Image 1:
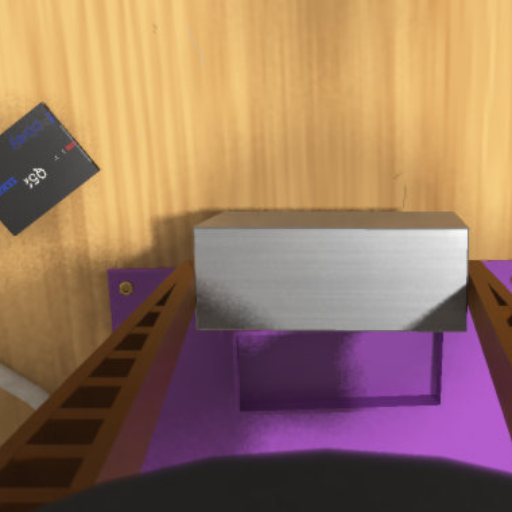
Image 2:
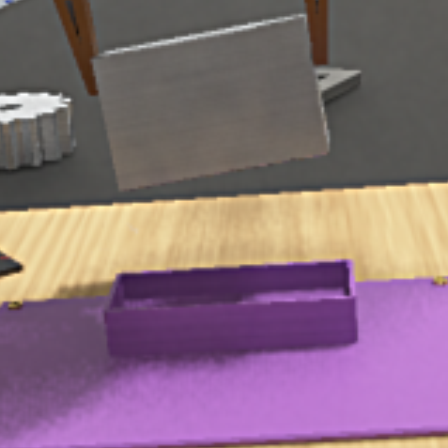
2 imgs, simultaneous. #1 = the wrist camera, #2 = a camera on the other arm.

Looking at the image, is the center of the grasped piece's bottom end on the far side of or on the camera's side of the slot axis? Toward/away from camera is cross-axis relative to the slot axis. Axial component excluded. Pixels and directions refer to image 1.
camera's side
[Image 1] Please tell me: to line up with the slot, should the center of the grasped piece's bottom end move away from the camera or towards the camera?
away
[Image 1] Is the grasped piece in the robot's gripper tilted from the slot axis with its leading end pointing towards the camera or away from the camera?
away
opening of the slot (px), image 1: (340, 371)
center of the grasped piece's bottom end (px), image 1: (338, 254)
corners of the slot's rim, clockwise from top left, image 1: (236, 335), (443, 330), (440, 405), (239, 411)
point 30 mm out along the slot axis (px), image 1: (349, 418)
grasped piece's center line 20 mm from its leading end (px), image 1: (334, 266)
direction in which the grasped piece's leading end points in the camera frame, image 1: [0.05, -0.17, 0.98]
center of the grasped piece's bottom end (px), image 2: (227, 167)
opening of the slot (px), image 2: (231, 284)
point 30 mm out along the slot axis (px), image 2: (221, 172)
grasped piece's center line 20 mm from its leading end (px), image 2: (213, 97)
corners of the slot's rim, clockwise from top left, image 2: (121, 274), (348, 260), (350, 295), (107, 309)
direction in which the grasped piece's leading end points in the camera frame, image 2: [0.19, 0.97, 0.15]
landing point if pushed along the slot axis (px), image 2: (232, 231)
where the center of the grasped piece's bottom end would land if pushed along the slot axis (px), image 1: (333, 235)
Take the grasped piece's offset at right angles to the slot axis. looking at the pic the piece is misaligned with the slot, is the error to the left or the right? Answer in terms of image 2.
to the right
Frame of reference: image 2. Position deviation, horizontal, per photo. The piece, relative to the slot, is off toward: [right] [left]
Right
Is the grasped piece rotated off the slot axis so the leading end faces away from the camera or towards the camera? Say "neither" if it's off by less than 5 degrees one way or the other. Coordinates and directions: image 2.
towards
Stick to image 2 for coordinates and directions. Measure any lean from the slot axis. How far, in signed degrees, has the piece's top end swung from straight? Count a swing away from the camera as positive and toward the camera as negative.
+9°
